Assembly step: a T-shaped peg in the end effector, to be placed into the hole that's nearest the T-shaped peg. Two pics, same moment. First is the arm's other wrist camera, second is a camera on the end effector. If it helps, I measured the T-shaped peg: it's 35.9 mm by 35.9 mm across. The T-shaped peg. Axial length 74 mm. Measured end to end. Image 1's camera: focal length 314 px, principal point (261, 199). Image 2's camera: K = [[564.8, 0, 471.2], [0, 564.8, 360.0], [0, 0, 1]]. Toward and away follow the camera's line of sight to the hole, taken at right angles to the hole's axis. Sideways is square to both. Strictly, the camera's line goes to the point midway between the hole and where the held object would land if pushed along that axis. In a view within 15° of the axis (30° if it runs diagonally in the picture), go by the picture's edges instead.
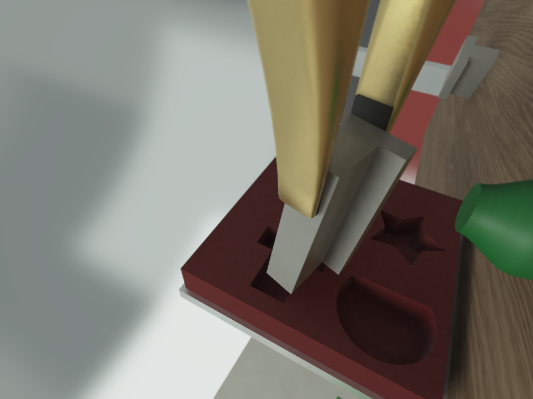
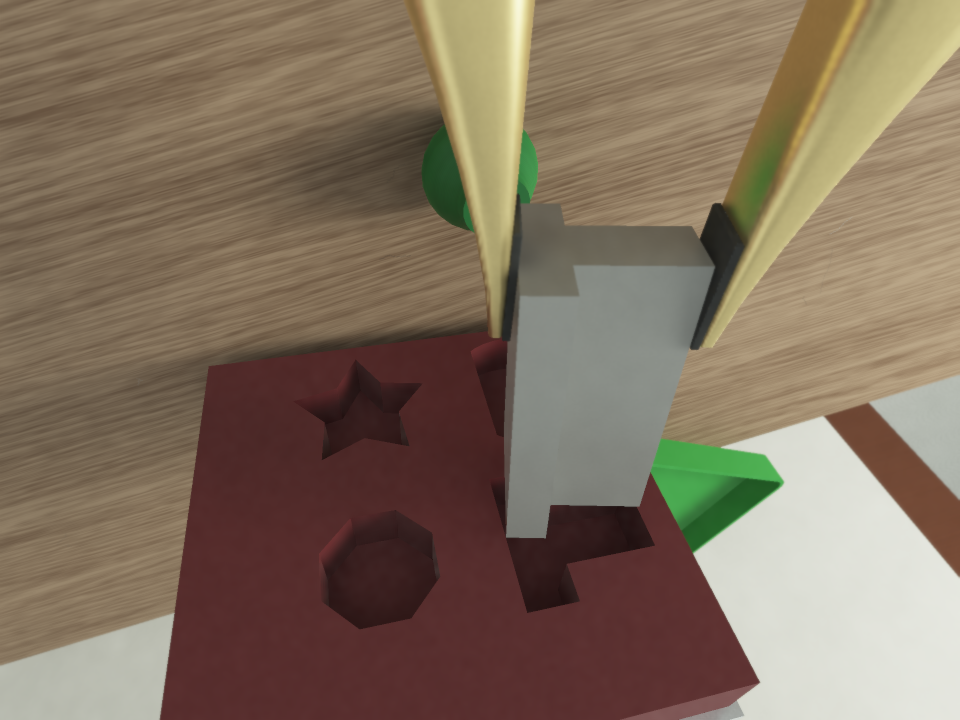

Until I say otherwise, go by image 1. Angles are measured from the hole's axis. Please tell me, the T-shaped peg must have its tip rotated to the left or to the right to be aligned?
To the right.

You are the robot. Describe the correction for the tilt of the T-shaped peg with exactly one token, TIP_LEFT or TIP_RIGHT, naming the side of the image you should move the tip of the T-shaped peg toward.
TIP_RIGHT

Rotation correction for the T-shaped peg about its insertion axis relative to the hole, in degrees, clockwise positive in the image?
-14

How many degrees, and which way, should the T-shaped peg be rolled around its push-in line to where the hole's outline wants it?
14° counterclockwise.

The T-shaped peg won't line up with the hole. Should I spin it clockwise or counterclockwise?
Spin it 14° counterclockwise.

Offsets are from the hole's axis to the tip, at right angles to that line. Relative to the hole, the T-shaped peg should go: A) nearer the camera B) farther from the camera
B

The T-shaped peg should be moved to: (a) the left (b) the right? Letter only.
a

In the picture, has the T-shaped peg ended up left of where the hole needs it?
No
